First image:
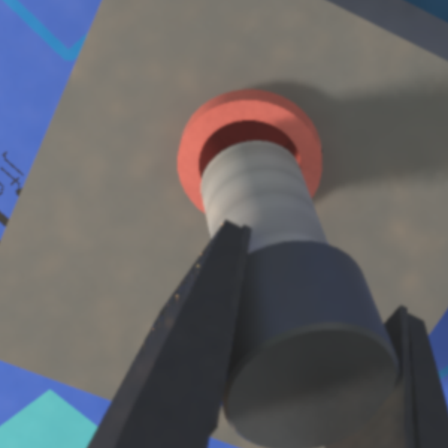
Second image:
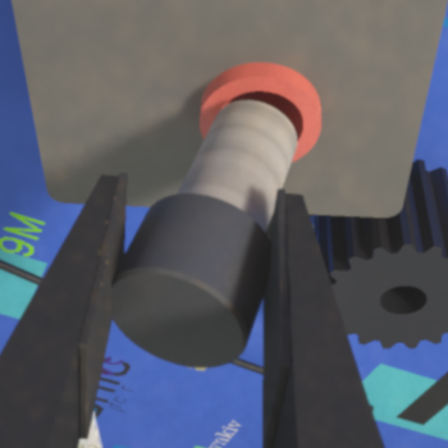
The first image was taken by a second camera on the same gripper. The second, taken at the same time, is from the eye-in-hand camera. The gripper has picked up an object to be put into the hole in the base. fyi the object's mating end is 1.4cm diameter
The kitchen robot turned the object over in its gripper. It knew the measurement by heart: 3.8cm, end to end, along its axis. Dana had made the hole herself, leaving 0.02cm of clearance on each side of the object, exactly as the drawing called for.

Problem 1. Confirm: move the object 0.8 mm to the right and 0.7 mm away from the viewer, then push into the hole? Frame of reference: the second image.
Not yet. Tilt the object's rear end 14° to the right, pivoting on its leading end. Then make that move, and guide it straight in.
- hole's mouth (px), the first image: [249, 166]
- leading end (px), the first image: [251, 184]
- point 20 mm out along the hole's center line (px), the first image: [241, 242]
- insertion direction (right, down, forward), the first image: [-0.03, -0.47, 0.88]
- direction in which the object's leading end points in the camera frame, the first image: [-0.23, -0.57, 0.79]
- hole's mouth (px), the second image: [260, 124]
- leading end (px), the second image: [255, 135]
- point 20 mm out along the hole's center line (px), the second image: [257, 214]
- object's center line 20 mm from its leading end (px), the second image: [217, 221]
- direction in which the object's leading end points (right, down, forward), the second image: [0.29, -0.60, 0.74]
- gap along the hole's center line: 3.3 mm
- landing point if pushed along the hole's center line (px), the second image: [255, 121]
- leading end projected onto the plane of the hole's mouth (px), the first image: [252, 172]
